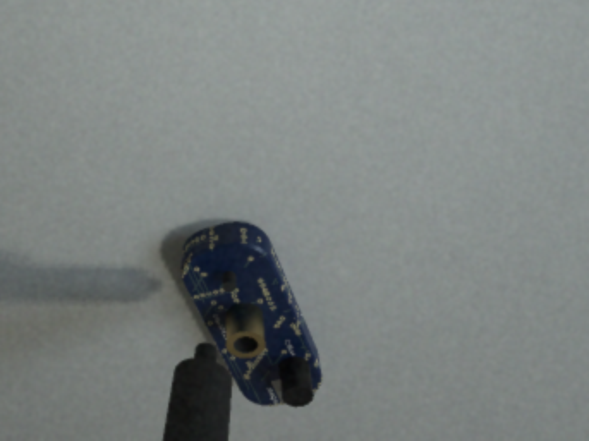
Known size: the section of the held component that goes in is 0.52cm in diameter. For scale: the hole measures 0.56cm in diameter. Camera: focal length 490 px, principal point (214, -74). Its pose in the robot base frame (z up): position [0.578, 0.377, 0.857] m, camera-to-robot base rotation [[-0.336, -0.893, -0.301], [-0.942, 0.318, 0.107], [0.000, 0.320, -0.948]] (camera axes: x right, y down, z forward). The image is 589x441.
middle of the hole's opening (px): (245, 345)
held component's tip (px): (206, 349)
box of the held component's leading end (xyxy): [195, 342, 217, 357]
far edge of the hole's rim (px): (245, 352)
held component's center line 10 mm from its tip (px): (199, 403)
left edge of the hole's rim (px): (234, 345)
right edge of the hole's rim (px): (257, 344)
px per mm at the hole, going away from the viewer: 2.9
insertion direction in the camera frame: [0.00, -0.32, 0.95]
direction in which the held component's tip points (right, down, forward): [0.12, -0.32, 0.94]
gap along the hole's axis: 1 mm
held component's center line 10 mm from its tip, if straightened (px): (205, 403)
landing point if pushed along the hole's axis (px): (206, 342)
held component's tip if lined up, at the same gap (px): (246, 352)
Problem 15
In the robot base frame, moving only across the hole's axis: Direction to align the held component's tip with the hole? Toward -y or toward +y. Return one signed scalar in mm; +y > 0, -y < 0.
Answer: -8
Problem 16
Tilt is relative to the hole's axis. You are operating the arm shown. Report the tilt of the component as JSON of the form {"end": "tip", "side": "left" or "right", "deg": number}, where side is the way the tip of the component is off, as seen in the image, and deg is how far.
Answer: {"end": "tip", "side": "right", "deg": 6.8}
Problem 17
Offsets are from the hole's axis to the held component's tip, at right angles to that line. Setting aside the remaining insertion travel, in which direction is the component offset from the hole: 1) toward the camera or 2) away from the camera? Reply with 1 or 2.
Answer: 1
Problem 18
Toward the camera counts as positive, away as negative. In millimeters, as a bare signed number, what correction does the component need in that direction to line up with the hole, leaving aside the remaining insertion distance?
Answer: -1
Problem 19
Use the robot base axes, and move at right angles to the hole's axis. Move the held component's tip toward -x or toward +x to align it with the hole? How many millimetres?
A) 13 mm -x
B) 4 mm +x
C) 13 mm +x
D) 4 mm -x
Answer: D
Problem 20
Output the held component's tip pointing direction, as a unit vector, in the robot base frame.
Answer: [-0.03, -0.11, -0.99]
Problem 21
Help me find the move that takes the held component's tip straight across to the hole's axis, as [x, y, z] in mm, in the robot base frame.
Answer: [-3.9, -8.5, 0.0]
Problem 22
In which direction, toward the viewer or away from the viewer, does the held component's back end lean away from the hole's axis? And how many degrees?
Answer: away, 0.1°
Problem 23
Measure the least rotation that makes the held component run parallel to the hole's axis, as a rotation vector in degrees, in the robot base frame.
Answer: [6, -2, 0]
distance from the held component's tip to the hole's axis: 9 mm
